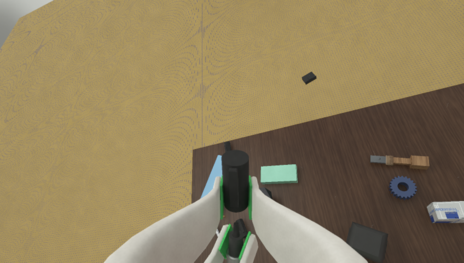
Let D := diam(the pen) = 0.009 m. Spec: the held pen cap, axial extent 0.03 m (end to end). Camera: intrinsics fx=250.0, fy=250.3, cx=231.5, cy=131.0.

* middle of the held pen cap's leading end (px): (236, 203)
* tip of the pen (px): (236, 223)
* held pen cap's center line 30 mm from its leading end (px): (235, 157)
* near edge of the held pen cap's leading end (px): (236, 212)
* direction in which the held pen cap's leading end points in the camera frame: [0.03, 0.87, 0.49]
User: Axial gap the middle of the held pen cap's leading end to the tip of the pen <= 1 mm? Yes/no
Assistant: no
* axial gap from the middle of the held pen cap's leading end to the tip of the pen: 13 mm
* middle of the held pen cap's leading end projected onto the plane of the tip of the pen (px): (236, 223)
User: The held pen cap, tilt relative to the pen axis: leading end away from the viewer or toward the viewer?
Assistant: away
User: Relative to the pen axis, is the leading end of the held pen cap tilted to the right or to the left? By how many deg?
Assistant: right, 1°
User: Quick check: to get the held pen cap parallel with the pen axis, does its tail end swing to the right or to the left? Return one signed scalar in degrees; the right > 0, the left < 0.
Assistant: 1
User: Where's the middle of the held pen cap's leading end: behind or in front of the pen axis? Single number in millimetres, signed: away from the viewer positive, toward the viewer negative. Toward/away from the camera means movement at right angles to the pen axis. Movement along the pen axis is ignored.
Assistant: 0
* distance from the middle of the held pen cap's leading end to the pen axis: 0 mm
